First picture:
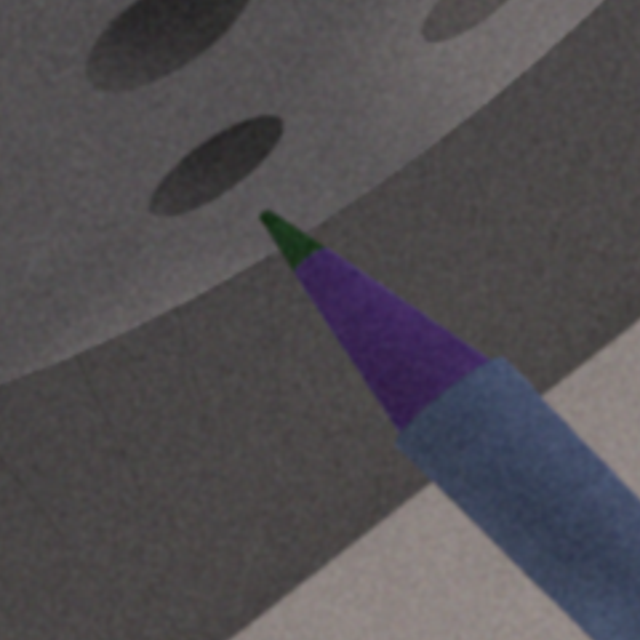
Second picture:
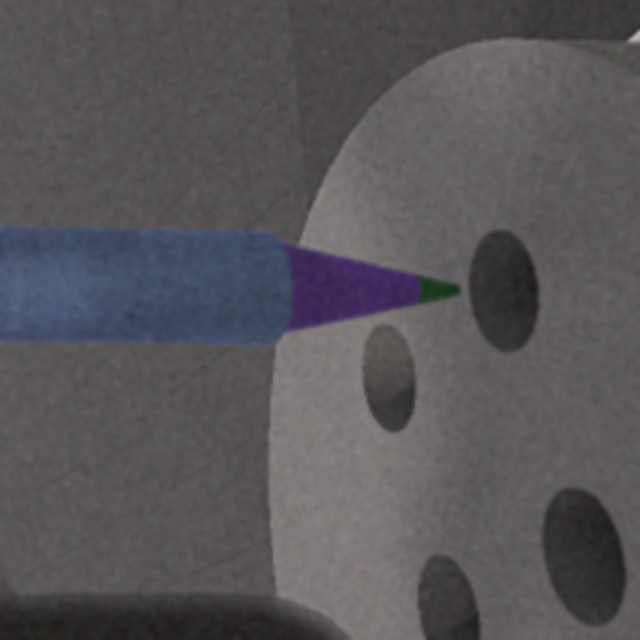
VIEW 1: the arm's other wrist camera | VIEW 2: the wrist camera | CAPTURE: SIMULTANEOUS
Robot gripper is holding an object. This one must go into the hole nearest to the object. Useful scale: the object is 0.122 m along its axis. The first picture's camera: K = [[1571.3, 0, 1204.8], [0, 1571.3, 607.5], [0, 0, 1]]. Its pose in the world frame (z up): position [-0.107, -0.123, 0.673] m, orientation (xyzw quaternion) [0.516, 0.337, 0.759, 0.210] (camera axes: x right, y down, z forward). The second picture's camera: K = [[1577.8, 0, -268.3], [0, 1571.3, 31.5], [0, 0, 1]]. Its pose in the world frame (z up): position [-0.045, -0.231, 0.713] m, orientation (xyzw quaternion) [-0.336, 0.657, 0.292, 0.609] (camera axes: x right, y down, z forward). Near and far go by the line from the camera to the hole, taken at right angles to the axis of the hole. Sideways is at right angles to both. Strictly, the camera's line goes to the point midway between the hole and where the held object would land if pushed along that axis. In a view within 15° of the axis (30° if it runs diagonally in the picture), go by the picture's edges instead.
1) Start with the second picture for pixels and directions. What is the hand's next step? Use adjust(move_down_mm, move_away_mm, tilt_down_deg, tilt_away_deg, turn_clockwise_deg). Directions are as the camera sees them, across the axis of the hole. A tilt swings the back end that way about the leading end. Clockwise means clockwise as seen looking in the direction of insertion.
adjust(0.0, 0.1, 0, 0, 0)

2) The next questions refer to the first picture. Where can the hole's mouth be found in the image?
[218, 166]

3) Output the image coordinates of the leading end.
[264, 213]

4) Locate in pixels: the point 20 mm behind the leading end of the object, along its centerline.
[480, 432]

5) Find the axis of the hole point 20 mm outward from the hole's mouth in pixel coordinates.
[439, 388]

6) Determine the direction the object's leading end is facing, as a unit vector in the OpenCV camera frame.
[-0.64, -0.73, -0.24]

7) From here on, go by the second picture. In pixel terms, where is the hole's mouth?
[502, 290]

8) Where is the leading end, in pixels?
[458, 290]

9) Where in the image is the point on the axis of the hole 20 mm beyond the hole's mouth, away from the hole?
[278, 288]

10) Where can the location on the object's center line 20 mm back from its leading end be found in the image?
[233, 286]

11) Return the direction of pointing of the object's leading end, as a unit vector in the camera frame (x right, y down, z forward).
[1.00, 0.03, 0.09]

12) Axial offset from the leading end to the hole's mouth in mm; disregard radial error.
4 mm

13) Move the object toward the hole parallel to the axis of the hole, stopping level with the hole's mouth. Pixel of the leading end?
[503, 290]

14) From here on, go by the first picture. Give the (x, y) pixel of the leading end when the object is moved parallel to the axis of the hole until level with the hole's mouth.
[217, 166]
